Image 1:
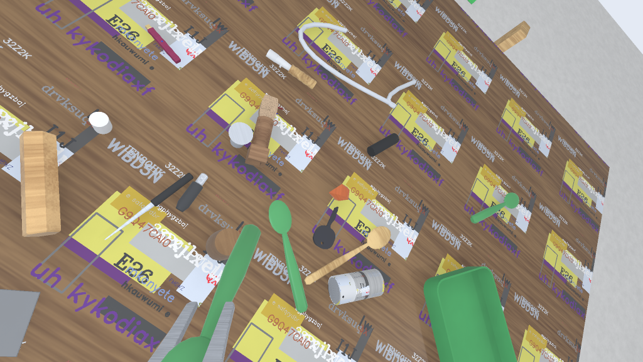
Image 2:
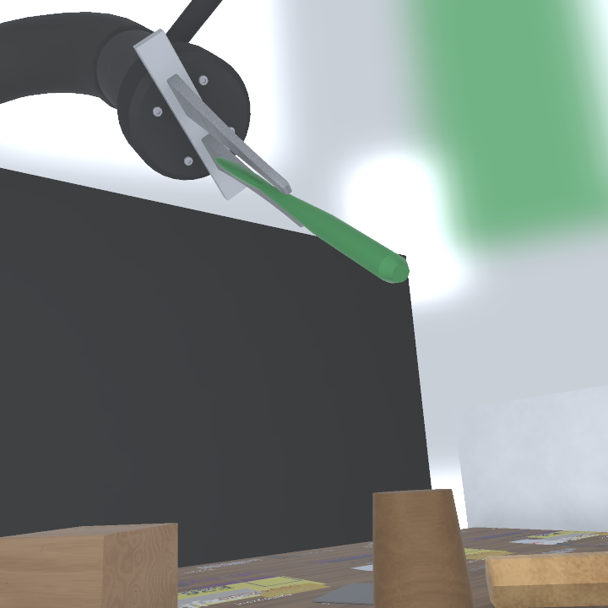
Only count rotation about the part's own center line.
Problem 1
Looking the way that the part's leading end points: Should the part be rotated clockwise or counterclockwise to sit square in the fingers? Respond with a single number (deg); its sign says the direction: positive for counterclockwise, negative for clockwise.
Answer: 30

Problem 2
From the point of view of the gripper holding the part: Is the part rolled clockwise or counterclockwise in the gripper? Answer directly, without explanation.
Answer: clockwise

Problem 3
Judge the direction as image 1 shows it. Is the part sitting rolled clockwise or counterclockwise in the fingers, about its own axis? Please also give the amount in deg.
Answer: 30° clockwise

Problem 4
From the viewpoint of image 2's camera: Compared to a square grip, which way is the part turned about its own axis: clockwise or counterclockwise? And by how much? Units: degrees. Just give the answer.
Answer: 30° counterclockwise
